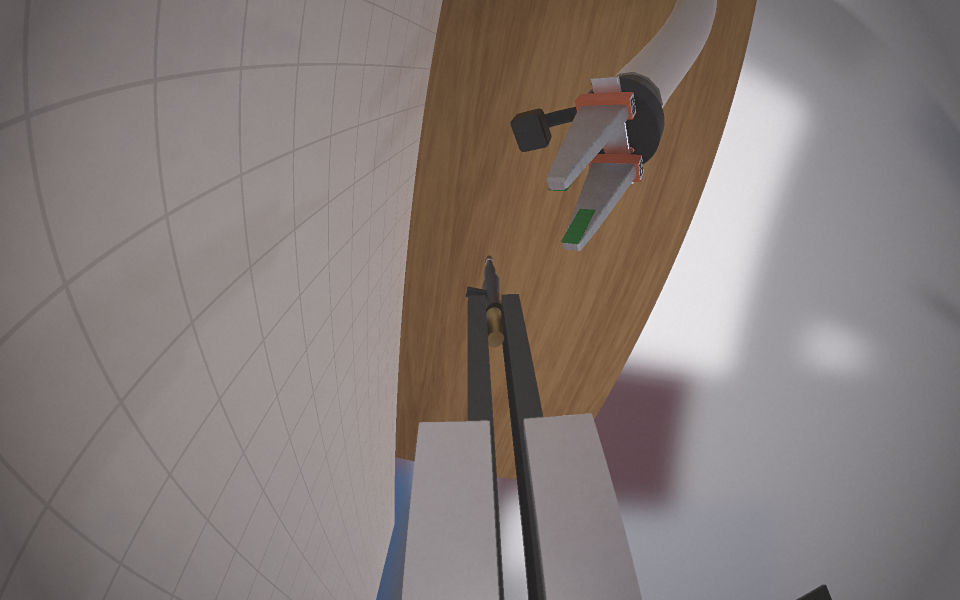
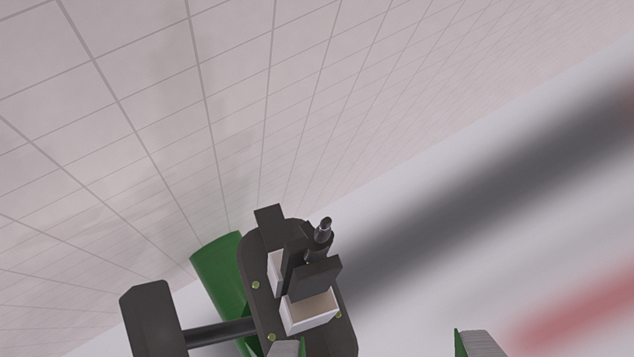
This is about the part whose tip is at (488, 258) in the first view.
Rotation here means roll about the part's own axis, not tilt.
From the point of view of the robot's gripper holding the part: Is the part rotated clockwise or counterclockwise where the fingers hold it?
Clockwise
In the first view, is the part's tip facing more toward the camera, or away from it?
Away
